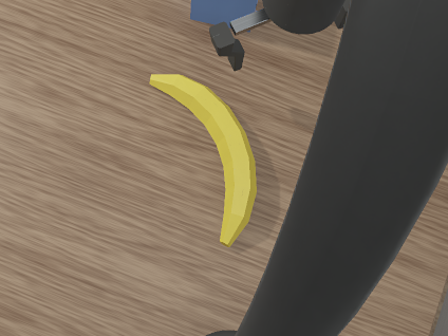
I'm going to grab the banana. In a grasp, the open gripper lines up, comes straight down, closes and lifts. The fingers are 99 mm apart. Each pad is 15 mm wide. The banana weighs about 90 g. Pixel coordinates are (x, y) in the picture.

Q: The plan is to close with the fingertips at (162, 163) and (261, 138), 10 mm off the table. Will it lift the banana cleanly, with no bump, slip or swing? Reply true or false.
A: true
